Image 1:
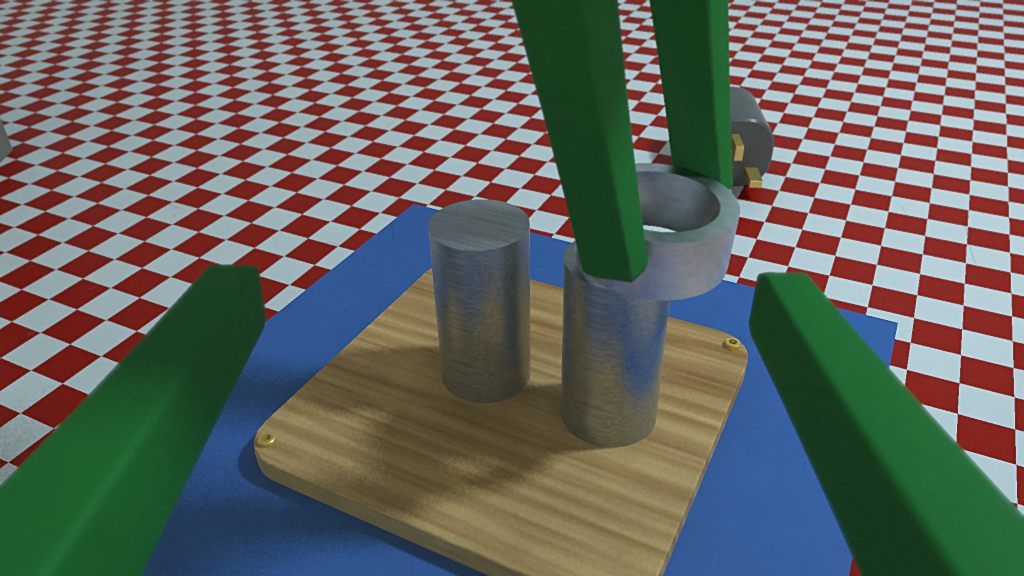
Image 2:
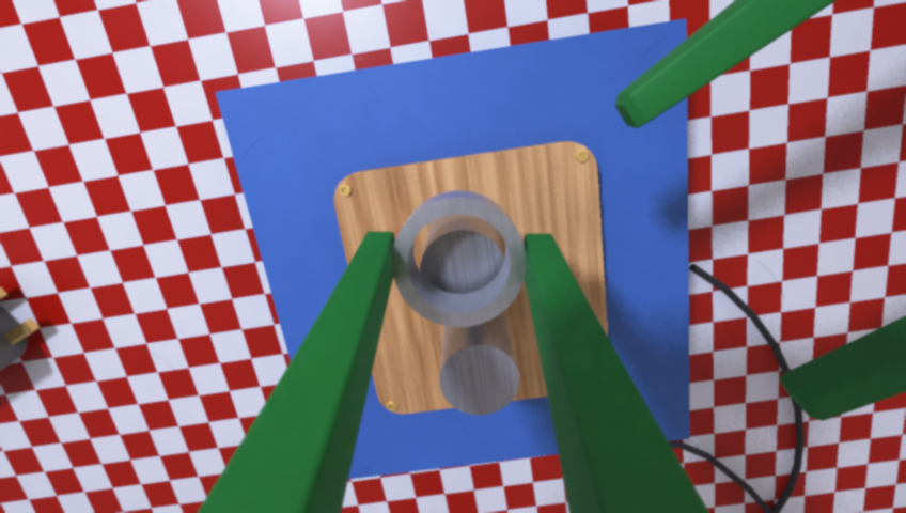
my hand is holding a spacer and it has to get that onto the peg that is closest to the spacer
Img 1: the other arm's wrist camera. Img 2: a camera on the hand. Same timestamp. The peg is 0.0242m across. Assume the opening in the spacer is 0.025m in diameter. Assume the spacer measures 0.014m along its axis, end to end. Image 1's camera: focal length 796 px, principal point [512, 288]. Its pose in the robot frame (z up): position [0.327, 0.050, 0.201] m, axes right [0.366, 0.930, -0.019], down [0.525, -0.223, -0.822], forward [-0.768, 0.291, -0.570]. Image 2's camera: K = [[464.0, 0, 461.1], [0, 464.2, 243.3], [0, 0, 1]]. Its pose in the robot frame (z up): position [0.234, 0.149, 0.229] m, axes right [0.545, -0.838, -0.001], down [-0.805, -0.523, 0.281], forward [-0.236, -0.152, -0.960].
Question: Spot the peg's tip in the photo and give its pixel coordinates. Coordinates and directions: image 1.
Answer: [618, 258]
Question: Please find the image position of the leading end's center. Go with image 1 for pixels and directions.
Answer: [650, 255]
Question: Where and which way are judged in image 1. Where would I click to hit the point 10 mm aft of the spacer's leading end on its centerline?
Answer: [656, 215]
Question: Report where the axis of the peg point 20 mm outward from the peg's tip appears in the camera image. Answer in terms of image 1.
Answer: [624, 176]
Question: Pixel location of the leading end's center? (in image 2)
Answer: [459, 250]
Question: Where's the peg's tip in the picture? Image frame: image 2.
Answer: [462, 271]
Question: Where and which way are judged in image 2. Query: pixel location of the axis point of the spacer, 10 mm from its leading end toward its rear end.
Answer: [459, 260]
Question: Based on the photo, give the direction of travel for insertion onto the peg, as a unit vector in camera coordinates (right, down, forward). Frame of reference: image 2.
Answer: [0.00, -0.28, 0.96]
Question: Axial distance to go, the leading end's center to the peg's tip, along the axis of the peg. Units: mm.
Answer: 2.7 mm
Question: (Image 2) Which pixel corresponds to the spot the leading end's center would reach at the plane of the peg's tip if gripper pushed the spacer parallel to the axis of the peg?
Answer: [459, 247]
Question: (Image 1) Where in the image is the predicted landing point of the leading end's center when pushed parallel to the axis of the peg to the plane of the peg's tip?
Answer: [649, 266]
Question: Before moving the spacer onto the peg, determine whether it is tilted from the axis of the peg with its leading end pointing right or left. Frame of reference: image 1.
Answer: left
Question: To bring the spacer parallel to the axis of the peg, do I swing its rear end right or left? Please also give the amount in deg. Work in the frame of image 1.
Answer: left, 3°
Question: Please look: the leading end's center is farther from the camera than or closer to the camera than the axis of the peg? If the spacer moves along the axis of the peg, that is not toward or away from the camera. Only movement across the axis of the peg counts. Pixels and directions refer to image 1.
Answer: closer
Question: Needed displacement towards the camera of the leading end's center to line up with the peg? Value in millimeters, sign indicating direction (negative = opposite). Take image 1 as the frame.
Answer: -2.3
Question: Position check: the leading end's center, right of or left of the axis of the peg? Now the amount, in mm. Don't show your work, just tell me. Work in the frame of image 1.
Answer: right, 6.7 mm
